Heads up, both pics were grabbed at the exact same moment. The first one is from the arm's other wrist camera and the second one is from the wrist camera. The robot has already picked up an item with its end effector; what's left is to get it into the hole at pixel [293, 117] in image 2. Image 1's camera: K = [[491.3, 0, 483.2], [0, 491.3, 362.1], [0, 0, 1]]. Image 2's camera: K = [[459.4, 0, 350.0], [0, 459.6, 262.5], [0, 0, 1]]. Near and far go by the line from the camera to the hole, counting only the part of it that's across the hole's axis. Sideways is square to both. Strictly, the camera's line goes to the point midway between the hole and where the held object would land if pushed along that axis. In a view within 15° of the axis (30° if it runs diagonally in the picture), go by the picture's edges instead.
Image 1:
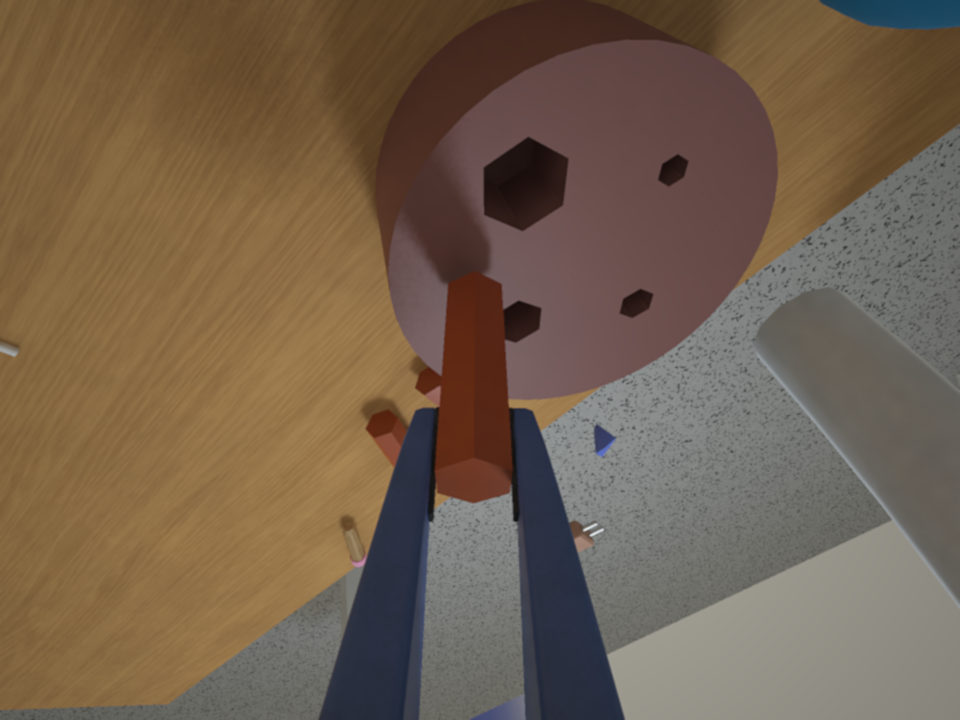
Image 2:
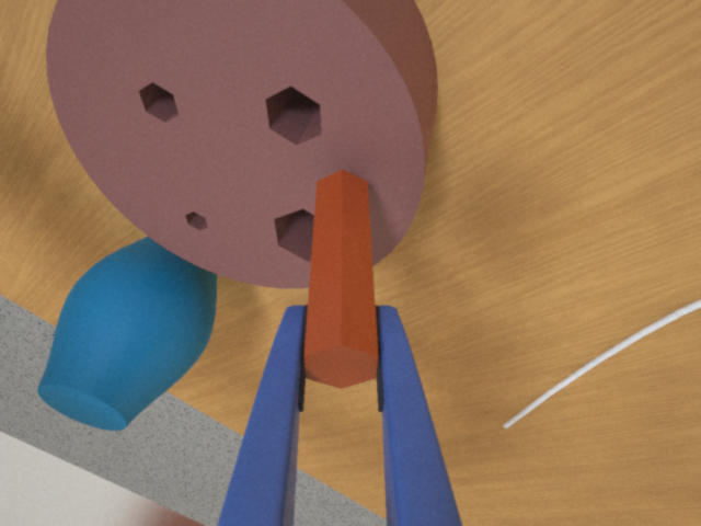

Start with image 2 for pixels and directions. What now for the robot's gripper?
Swing the item's rear end 11.4° to the left and 5.3° away from the viewer, pivoting on its tip. Shift the item 28.0 mm to the left and 14.1 mm toward the viewer. Then guide it straight in.
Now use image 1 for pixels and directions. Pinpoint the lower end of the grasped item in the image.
[474, 296]
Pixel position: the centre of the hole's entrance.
[517, 322]
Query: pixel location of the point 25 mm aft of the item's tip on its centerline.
[474, 343]
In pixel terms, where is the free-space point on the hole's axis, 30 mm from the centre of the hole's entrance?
[539, 373]
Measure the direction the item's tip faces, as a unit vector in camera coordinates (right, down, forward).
[-0.01, -0.71, 0.70]
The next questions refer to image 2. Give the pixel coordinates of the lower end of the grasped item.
[342, 193]
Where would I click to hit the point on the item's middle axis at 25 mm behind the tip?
[341, 238]
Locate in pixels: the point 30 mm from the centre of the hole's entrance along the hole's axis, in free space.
[266, 162]
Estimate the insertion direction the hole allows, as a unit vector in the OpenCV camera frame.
[0.21, -0.70, 0.68]
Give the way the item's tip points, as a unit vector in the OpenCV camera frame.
[-0.01, -0.71, 0.70]
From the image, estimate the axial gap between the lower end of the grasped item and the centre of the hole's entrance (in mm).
9.4
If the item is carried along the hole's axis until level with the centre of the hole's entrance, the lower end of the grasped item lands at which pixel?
[347, 179]
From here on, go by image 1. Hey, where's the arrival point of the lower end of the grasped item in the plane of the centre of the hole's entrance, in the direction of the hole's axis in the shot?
[469, 280]
